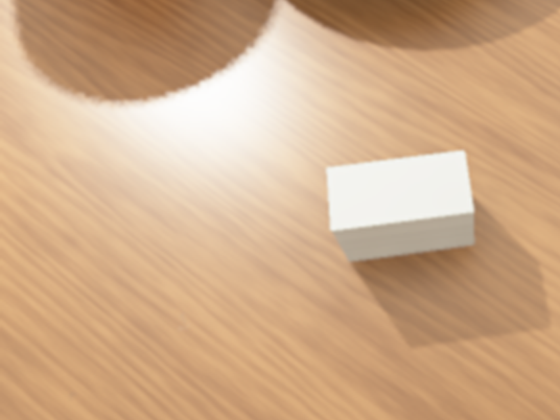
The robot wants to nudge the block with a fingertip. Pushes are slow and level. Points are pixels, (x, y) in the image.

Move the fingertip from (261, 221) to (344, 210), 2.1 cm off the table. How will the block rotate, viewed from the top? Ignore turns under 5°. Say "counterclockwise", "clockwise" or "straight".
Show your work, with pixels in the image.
In the image, it goes mostly right.
The center of mass is at (404, 208). Projected to the push's height, it's at (402, 201).
The push's line passes through the center of mass.
Pushing right, through the center of mass, slides it with almost no turn.
Answer: straight
